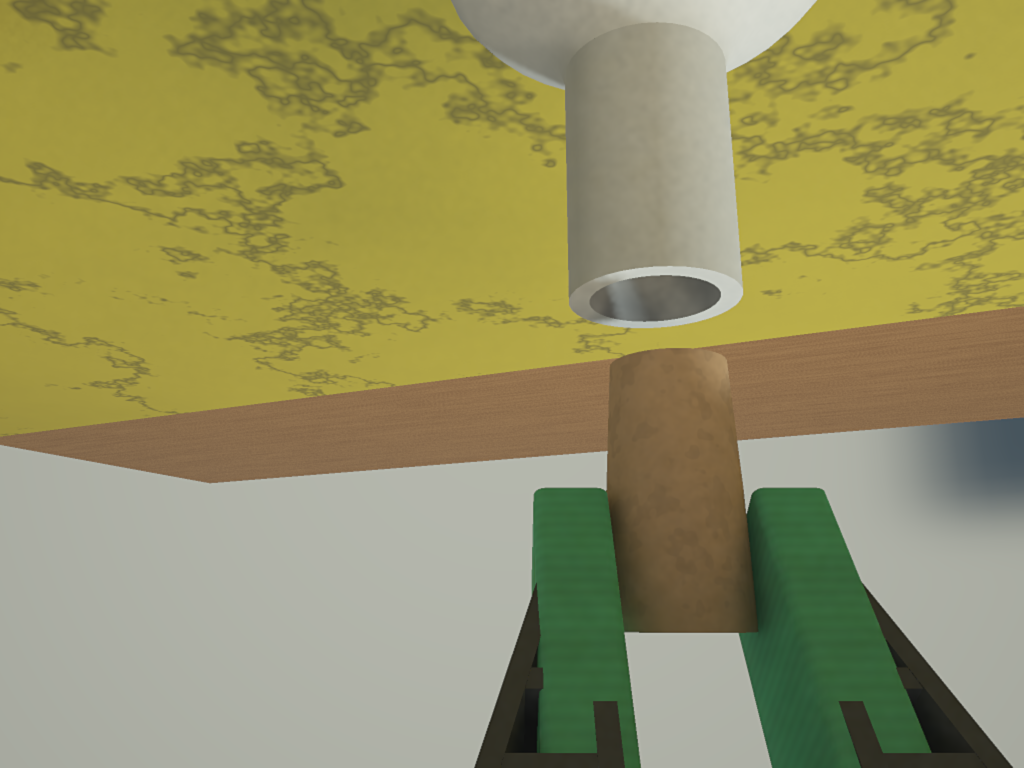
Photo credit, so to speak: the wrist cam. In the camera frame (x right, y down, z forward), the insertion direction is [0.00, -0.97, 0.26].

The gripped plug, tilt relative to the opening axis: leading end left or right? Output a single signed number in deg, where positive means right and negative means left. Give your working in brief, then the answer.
Leading end at (667, 365)
20 mm back along its center line: (676, 538)
If it were straight, that would be at (676, 538)
The difference has a component of 0.0 px left
At about 9.18 px/mm, that's 0.0 / 9.18 = 0.0 mm
Its back end leans asin(0.0 / 20) = 0° that way
Answer: 0
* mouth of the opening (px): (654, 300)
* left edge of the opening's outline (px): (589, 304)
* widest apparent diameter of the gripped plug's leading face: 117 px
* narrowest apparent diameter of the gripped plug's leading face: 32 px
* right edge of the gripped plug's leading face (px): (726, 362)
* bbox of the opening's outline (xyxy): [589, 275, 720, 321]
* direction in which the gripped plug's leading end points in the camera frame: [0.00, -0.97, 0.26]
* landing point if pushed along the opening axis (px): (664, 299)
